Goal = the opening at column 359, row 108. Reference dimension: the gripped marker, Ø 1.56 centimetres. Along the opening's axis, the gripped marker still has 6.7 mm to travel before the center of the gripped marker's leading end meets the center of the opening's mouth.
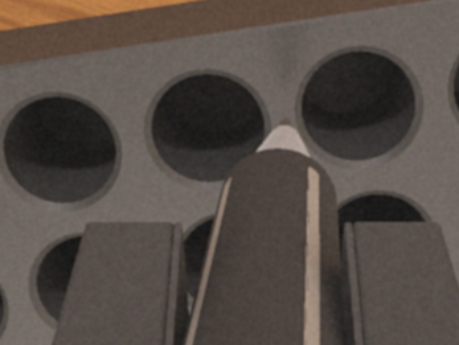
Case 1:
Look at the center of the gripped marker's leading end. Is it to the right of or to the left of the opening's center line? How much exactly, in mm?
12.6 mm left
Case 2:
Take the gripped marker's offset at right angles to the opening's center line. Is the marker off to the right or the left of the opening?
It's off to the left.
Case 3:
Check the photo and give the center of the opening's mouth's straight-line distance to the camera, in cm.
16.9 cm
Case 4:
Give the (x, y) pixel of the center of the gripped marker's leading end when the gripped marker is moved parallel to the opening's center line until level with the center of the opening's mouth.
(285, 110)
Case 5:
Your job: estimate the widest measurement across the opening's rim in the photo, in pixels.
116
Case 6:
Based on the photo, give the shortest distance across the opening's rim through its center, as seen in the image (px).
109
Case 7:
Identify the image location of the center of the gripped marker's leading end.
(286, 122)
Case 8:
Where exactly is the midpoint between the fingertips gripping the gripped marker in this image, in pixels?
(262, 293)
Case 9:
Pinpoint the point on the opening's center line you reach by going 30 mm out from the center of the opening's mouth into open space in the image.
(380, 167)
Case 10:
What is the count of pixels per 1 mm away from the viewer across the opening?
5.5
